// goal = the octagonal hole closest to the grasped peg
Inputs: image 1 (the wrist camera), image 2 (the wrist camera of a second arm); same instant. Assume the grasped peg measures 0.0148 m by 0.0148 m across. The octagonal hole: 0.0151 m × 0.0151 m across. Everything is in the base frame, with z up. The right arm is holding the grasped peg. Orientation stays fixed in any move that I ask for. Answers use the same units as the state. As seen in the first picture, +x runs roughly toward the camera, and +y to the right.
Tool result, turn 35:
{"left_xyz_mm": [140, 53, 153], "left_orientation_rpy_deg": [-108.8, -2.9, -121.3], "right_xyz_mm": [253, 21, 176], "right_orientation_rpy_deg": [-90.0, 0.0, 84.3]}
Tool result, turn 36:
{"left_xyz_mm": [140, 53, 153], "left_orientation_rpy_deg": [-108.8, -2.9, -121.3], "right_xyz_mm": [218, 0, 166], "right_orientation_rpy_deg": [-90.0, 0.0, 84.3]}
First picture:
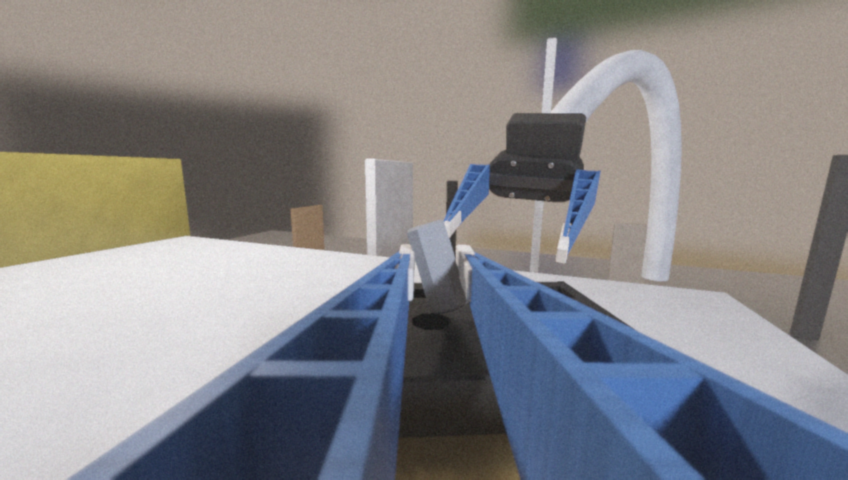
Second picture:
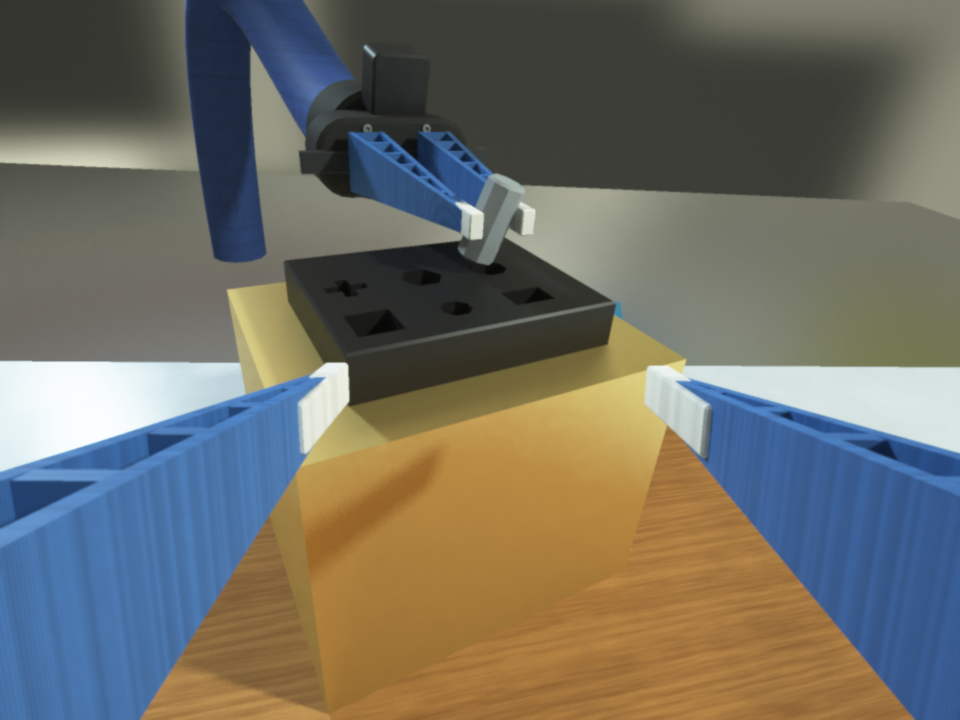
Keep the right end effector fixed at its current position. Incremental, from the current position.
[0, 0, 0]

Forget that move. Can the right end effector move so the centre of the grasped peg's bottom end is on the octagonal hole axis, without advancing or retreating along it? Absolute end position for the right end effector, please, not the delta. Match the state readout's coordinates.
[218, -7, 166]

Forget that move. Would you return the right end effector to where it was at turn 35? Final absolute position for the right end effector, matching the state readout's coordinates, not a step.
[253, 21, 176]

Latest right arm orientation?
[-90.0, 0.0, 84.3]
